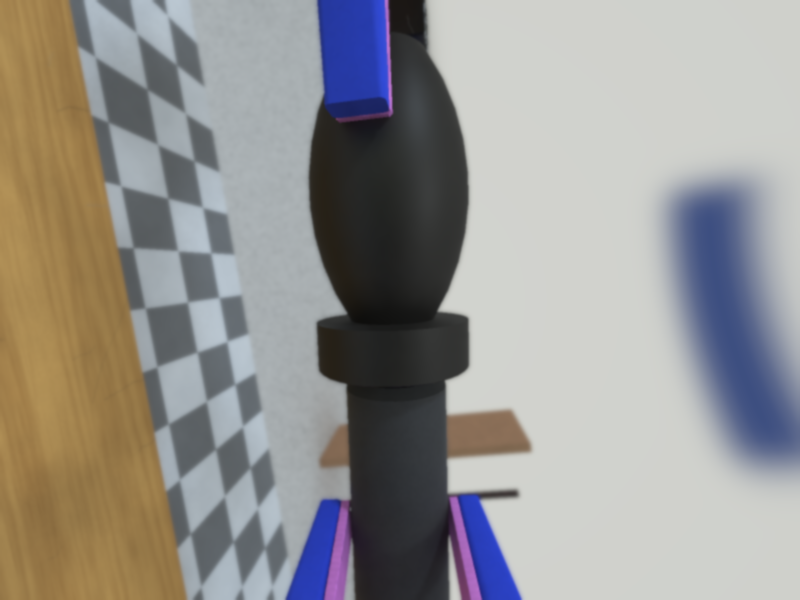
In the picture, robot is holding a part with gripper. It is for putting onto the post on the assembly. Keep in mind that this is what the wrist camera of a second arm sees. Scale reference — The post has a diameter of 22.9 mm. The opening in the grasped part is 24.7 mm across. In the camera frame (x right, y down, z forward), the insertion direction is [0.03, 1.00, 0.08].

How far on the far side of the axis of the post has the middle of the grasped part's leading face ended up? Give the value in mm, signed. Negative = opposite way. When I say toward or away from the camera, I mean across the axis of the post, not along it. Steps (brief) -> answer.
Leading end at (393, 363), post at (395, 374)
Gap along the axis ≈ 2.6 mm
Pushed straight on, it lands at (394, 374)
Its miss has a component of 0.1 px to the near side
Scale that way ≈ 1.27 px/mm
Offset = 0.1 / 1.27 = 0.1 mm
=> -0.1
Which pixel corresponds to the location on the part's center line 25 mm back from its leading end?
(390, 253)
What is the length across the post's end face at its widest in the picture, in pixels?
82 px
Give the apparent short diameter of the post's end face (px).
24 px
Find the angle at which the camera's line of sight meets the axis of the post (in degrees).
73°
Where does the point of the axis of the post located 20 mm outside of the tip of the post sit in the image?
(393, 287)
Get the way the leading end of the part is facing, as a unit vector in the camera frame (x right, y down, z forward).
[0.03, 1.00, 0.08]
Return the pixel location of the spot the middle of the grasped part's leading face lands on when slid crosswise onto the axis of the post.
(395, 363)
